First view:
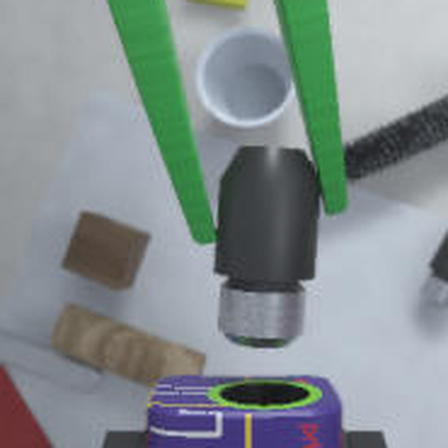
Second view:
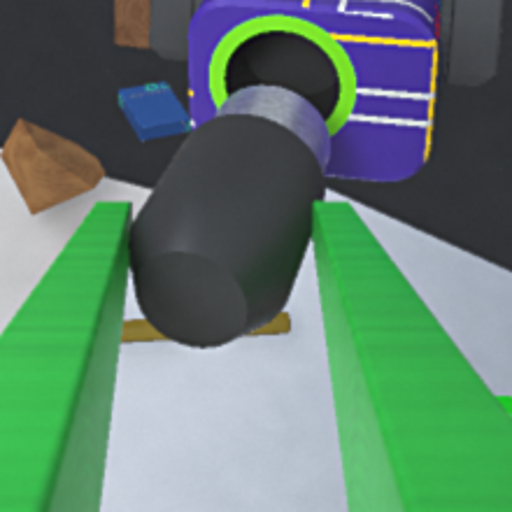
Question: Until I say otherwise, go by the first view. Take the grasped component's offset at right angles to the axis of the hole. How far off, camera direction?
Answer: 2.2 mm too far from the camera.
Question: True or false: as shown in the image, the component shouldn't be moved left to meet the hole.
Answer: True
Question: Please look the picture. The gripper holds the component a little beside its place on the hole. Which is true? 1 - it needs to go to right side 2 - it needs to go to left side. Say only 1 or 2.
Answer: 1
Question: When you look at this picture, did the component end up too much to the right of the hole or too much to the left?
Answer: left
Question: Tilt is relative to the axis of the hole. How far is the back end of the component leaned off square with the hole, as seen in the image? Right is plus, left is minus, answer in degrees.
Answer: 3.6°
